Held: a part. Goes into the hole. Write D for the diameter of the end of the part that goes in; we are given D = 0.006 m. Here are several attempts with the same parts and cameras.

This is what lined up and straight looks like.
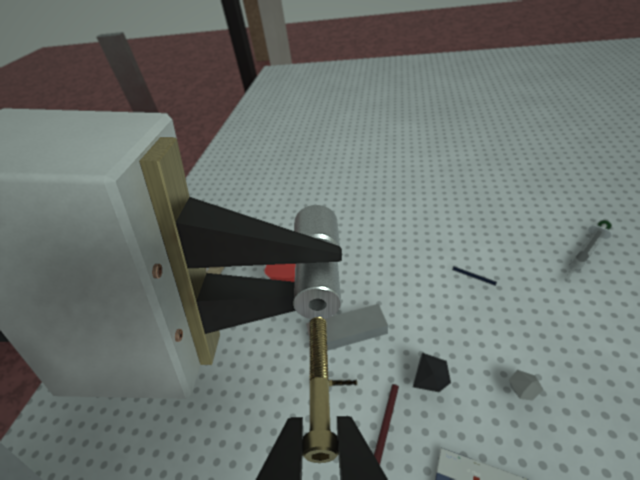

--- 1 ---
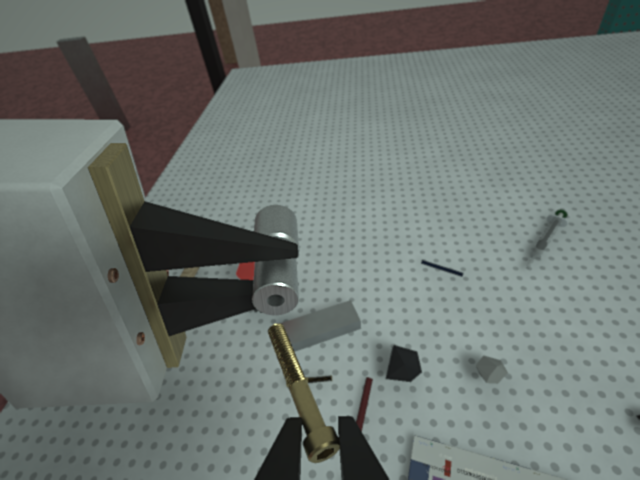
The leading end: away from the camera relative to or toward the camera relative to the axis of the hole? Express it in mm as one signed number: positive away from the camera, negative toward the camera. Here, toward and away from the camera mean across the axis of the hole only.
-1.8

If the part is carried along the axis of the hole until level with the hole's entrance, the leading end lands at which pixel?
[275, 297]

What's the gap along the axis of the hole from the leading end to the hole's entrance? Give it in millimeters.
14.9 mm
